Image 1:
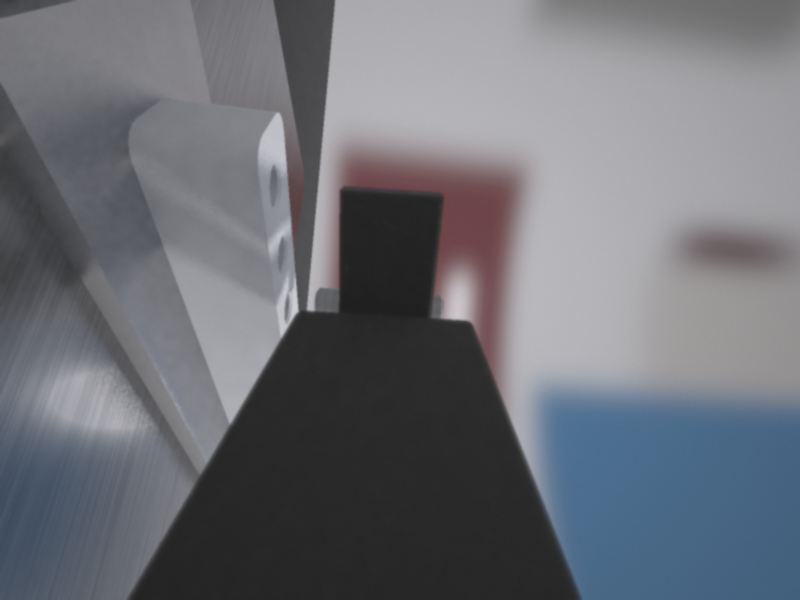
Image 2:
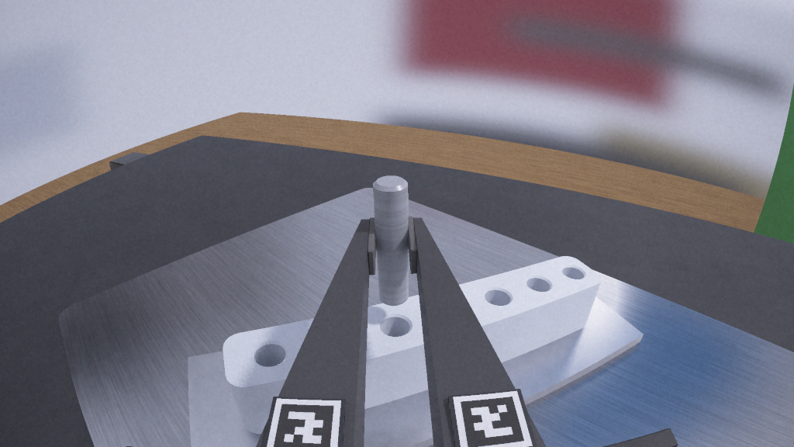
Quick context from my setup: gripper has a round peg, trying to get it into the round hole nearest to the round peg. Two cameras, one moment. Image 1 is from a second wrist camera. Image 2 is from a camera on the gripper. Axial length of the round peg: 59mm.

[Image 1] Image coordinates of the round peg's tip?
(316, 301)
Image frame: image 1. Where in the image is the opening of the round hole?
(288, 306)
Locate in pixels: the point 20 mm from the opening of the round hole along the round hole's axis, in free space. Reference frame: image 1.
(332, 309)
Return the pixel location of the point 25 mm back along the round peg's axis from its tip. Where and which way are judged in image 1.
(370, 305)
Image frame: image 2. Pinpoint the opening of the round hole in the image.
(394, 324)
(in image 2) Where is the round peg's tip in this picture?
(393, 298)
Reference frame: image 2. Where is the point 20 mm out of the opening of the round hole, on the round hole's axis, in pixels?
(396, 291)
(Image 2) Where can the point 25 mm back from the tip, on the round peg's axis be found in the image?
(392, 254)
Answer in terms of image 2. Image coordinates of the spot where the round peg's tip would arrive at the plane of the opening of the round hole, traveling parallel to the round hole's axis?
(393, 317)
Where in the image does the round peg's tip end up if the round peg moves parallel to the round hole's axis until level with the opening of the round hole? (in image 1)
(291, 299)
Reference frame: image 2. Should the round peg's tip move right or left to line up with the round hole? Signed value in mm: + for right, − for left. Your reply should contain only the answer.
1.0
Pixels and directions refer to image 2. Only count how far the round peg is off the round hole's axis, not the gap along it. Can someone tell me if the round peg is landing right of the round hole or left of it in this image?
It's landing left of it.
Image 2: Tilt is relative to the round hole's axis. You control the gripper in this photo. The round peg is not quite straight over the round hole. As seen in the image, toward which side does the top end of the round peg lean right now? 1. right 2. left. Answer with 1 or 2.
2
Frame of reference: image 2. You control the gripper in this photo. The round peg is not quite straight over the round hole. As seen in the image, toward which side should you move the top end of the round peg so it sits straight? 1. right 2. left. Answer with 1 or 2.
1
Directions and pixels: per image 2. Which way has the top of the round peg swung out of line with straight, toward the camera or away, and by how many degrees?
Toward the camera, 3.1°
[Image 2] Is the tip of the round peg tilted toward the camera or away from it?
away
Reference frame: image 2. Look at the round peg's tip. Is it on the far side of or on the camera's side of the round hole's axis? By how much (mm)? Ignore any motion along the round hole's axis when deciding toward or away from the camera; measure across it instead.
5.4 mm to the far side
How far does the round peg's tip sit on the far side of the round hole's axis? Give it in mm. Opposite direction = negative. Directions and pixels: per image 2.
5.4
